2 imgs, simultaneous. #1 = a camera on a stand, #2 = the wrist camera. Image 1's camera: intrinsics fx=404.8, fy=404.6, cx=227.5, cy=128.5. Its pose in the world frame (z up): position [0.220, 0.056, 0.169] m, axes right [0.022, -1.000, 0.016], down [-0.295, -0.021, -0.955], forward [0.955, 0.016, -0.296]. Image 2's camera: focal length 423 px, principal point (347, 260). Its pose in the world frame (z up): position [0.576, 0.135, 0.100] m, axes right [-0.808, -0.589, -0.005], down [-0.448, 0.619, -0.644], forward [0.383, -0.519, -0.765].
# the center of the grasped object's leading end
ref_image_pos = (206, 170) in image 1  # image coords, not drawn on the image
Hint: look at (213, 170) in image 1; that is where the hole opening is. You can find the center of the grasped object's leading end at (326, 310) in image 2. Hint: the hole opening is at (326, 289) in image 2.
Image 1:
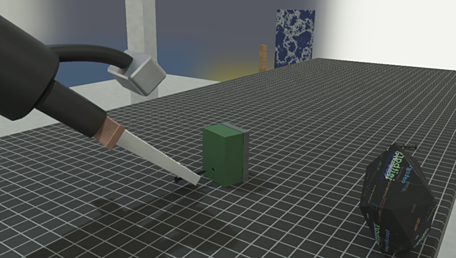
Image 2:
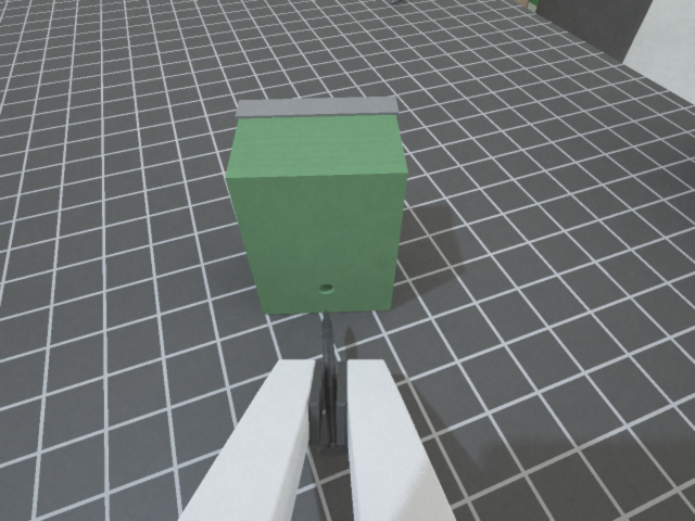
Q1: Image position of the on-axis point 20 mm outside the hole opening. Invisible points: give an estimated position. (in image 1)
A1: (197, 174)

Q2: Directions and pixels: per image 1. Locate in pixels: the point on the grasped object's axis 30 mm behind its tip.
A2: (183, 177)

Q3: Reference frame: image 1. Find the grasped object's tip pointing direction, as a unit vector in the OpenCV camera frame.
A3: [0.77, -0.18, 0.61]

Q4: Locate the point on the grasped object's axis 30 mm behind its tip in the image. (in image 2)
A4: (332, 414)

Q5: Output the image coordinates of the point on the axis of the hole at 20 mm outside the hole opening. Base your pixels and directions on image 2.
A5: (326, 348)

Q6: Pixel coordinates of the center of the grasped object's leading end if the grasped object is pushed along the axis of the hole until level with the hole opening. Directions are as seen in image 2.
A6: (325, 286)

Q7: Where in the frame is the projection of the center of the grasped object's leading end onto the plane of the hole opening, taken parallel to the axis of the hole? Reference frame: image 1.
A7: (213, 169)

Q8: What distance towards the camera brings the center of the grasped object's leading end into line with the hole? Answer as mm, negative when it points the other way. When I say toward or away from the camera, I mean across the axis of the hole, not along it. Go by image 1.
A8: -0.5

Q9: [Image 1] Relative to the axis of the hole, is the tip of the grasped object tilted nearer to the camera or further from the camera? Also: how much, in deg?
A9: Further, 2°

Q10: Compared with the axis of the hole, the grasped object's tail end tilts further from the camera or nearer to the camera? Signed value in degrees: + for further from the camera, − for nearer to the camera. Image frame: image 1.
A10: -2

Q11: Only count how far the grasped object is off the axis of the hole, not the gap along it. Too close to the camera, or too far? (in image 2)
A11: Too close.
